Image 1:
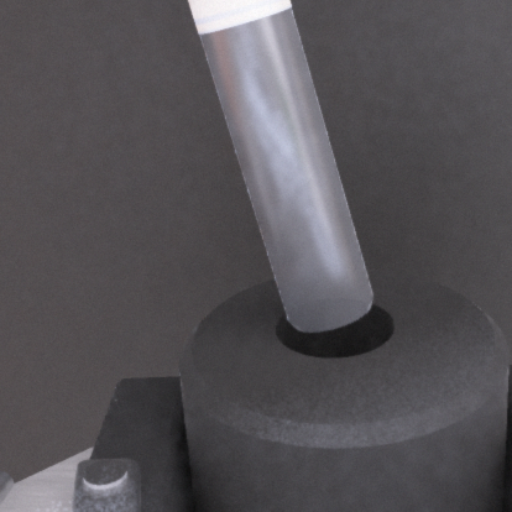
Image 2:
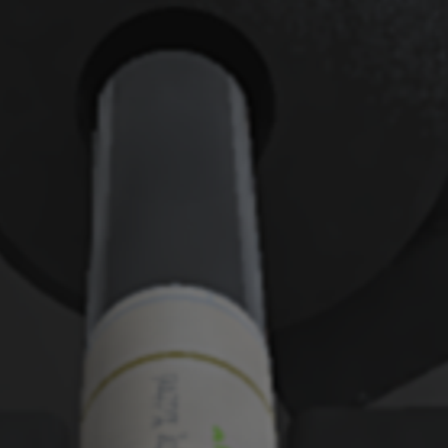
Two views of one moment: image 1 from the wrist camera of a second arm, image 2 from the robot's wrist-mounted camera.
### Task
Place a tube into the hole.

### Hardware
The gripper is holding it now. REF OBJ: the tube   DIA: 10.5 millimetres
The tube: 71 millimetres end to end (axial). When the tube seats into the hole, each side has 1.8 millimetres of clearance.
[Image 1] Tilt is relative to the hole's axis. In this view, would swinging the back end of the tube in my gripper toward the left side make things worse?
Yes
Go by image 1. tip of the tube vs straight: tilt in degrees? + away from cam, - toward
-8.2°
